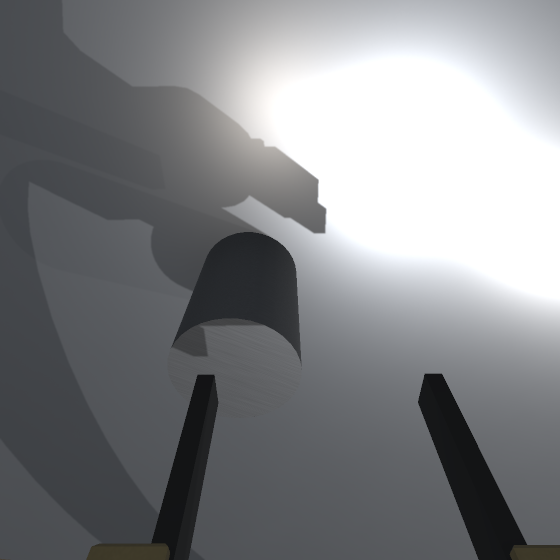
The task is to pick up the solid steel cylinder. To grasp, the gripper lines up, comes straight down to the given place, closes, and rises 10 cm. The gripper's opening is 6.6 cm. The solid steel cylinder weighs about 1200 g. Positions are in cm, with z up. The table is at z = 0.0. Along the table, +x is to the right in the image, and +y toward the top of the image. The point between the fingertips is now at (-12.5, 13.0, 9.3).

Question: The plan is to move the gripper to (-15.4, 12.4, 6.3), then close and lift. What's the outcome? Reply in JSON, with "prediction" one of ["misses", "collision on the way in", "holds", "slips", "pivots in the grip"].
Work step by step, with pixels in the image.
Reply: Open fingertips: (157, 341) and (322, 340)
Their height above the table: 6.3 cm
Way in: clear.
The fingers overlap it by 1.2 cm from their tips.
Width at the pads: 5.0 cm
Once gripped, the pads press on it head-on.
Weight: about 1200 g
Center of mass: (243, 314), 0.5 cm horizontally from the middle of where it's gripped
The pads can hold that.
Answer: {"prediction": "holds"}
